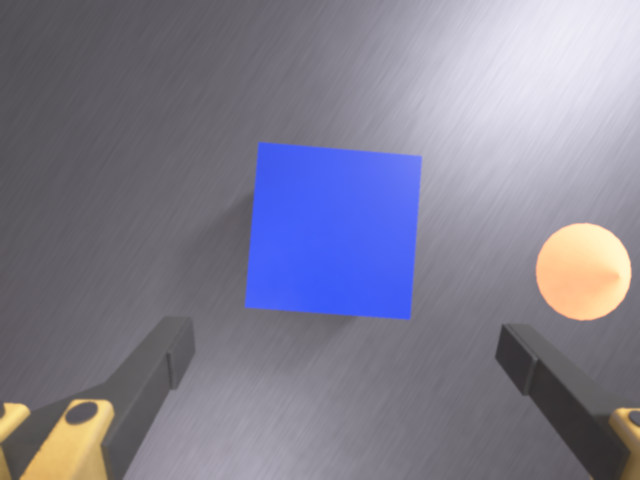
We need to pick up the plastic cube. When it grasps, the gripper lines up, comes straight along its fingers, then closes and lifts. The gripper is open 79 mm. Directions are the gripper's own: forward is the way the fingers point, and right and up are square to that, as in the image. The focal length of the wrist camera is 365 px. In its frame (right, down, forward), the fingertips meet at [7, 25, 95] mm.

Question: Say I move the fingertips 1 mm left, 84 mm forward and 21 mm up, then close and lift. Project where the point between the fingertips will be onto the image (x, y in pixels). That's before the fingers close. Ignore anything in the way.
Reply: [332, 192]

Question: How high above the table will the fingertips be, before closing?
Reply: 34 mm

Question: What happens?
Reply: It's held firmly, and lifts cleanly.

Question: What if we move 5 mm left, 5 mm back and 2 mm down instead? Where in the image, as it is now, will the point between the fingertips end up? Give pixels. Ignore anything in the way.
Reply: [330, 357]

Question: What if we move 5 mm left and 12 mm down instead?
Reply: [324, 374]

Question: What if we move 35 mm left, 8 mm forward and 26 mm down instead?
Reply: [223, 393]

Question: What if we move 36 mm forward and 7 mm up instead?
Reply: [340, 259]

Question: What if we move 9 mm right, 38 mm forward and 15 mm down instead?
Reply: [359, 312]

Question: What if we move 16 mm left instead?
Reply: [286, 336]

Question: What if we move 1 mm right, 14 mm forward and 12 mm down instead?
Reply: [343, 344]

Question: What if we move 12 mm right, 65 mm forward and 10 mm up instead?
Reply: [365, 229]
